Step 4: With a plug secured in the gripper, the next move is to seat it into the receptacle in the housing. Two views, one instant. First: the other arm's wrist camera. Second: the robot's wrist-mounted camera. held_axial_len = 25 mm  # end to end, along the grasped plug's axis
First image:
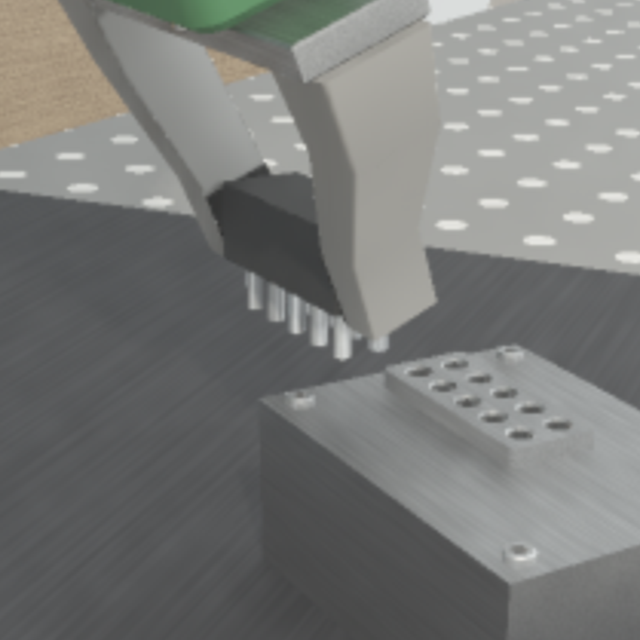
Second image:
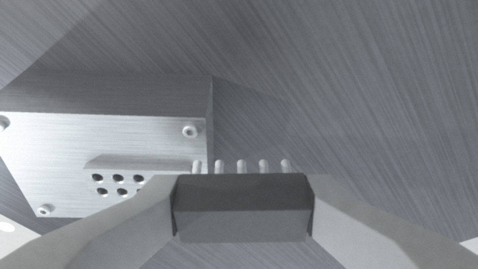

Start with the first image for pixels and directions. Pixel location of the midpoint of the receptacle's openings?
[486, 396]
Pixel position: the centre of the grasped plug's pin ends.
[315, 327]
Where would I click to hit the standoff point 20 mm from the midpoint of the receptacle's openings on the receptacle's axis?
[490, 290]
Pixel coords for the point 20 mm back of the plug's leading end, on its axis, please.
[314, 226]
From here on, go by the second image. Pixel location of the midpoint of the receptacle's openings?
[140, 186]
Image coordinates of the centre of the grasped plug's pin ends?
[241, 170]
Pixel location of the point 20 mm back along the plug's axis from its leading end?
[242, 214]
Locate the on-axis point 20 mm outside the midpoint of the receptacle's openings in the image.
[125, 229]
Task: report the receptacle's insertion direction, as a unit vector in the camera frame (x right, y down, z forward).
[-0.01, -0.61, 0.79]
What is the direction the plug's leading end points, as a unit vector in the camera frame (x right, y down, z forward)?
[-0.02, -0.62, 0.78]
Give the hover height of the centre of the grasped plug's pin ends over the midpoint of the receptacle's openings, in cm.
0.23 cm
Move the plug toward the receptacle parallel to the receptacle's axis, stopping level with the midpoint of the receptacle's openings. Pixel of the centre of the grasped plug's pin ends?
[241, 166]
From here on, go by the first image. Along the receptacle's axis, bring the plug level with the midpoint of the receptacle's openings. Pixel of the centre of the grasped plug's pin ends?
[315, 338]
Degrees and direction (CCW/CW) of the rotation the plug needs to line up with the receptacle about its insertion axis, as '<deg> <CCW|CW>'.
2 CW
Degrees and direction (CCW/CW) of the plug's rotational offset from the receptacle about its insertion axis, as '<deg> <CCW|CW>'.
2 CCW
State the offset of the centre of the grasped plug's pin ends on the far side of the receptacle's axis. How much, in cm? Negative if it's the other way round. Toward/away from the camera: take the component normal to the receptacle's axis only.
2.74
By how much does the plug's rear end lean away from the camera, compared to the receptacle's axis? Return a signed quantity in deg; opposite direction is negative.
1
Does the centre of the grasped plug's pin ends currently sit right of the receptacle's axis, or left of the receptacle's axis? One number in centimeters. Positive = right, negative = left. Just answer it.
-3.20
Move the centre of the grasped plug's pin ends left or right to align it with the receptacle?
Right
